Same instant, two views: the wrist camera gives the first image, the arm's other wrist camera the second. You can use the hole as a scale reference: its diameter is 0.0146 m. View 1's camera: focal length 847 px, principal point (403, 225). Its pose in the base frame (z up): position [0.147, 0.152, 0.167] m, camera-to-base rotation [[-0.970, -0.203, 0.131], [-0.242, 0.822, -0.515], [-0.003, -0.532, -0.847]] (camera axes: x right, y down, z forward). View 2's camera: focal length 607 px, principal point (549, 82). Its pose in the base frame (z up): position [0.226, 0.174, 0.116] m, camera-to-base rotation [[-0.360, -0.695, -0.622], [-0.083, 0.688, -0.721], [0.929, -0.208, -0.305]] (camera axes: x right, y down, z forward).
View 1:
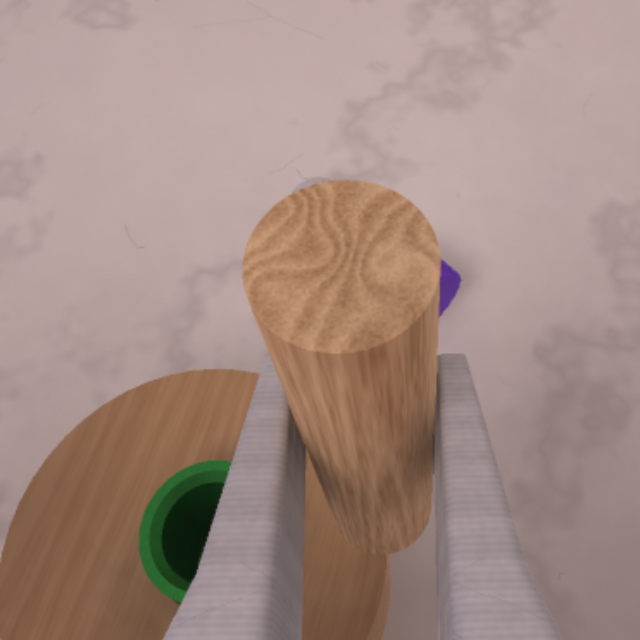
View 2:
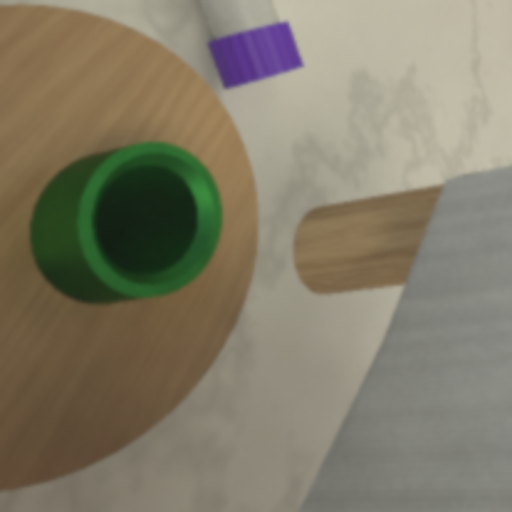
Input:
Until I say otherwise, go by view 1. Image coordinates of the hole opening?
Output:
(209, 529)

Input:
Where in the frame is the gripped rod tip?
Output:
(381, 501)

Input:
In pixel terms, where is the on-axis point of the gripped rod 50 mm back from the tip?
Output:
(359, 366)

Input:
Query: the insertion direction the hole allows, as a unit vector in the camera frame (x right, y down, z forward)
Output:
[0.00, 0.53, 0.85]

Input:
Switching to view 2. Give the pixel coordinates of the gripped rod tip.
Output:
(324, 249)

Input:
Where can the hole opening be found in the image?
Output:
(158, 217)

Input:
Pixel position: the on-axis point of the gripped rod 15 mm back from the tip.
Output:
(401, 237)

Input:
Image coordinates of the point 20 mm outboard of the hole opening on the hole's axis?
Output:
(277, 194)

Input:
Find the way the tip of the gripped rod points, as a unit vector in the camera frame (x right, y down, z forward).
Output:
[-0.92, 0.21, 0.32]

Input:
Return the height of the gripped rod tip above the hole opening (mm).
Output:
6.2 mm

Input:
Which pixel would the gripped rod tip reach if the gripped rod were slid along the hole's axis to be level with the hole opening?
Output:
(294, 254)

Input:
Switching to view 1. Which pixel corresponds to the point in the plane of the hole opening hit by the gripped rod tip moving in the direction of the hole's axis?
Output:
(383, 512)

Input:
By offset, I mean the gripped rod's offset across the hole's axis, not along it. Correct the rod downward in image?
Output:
Yes

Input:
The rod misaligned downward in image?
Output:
No

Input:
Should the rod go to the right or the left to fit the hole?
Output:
It should go to the left.

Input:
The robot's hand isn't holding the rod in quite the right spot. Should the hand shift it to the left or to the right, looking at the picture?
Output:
It should shift it to the left.

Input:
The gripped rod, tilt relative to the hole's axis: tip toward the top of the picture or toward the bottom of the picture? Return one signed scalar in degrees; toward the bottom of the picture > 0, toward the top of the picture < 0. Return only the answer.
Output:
0

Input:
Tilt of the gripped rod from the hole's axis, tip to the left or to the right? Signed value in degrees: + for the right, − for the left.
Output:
1

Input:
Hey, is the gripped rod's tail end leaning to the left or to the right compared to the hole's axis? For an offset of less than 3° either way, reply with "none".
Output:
none

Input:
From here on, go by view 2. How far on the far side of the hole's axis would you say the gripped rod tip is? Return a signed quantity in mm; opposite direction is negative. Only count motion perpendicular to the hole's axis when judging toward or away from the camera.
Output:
23.9
